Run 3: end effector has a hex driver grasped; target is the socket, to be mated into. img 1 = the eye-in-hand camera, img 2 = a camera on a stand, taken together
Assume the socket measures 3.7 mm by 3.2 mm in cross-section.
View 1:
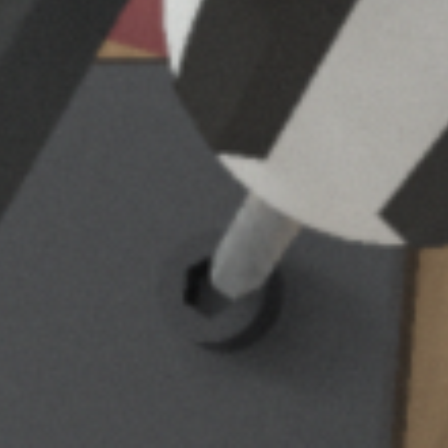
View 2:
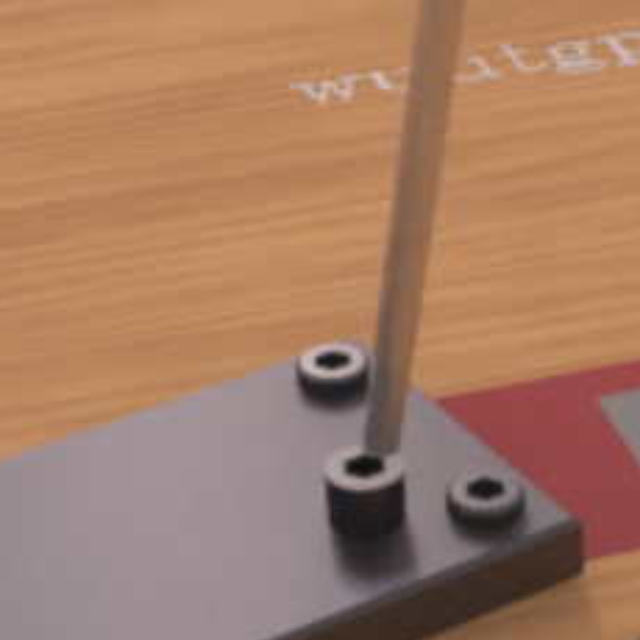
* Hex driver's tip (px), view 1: (236, 271)
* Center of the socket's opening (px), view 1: (212, 285)
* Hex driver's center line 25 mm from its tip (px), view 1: (275, 210)
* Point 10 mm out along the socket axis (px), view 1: (173, 260)
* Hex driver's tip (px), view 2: (380, 446)
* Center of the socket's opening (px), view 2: (364, 466)
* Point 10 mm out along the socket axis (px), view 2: (358, 356)
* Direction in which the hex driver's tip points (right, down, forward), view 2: [-0.14, 0.70, 0.70]
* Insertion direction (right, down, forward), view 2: [0.01, 0.86, 0.51]
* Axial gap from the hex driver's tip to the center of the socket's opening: 2.8 mm
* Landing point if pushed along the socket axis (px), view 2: (381, 476)
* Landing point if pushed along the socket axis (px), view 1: (247, 277)
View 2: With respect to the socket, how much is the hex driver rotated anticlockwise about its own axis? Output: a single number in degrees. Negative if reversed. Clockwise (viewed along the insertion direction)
0
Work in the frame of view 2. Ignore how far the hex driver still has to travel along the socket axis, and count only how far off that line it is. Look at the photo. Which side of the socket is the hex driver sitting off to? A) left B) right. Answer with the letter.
B
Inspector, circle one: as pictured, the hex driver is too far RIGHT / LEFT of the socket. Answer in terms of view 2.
Right
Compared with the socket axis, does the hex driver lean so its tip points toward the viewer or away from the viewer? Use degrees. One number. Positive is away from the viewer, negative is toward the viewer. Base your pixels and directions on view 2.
15
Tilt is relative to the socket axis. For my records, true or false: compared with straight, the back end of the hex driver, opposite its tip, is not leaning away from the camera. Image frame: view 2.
True
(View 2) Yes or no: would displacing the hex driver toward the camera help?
No
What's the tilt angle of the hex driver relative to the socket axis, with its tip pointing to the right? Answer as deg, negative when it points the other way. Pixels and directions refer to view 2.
-7
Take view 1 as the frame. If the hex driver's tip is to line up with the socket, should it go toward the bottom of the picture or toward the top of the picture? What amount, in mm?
Down, 0.4 mm
